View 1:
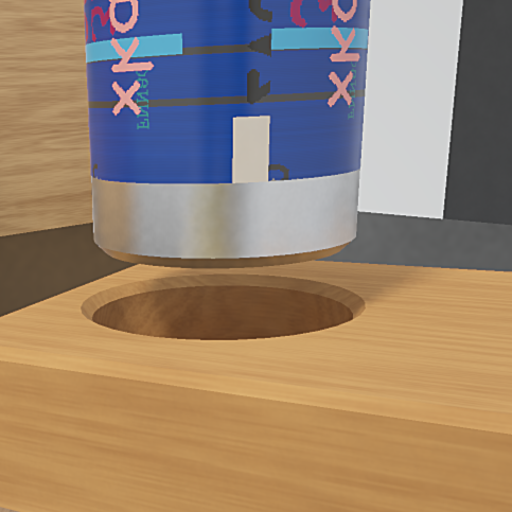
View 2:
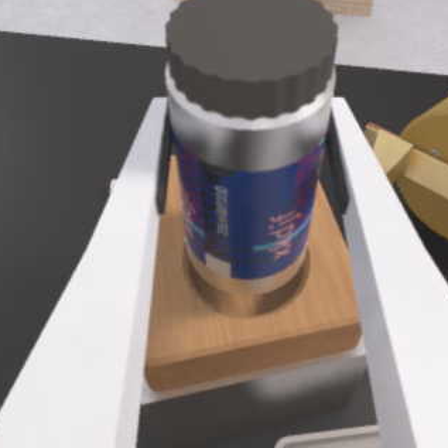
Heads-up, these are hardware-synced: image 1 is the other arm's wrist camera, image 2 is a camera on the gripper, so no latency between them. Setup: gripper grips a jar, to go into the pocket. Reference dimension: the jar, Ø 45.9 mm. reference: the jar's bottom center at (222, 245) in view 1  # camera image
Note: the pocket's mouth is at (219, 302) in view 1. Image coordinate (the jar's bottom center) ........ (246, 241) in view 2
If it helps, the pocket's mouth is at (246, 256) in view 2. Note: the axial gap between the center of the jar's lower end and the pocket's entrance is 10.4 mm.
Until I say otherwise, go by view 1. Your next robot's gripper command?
It's lined up and straight, so push it straight in.
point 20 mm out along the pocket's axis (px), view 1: (220, 190)
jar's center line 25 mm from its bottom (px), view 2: (247, 202)
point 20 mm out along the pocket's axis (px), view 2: (246, 228)
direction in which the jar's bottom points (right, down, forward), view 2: [0.01, 0.72, 0.69]
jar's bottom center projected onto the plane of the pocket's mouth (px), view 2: (246, 255)
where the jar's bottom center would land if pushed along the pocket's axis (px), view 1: (221, 302)
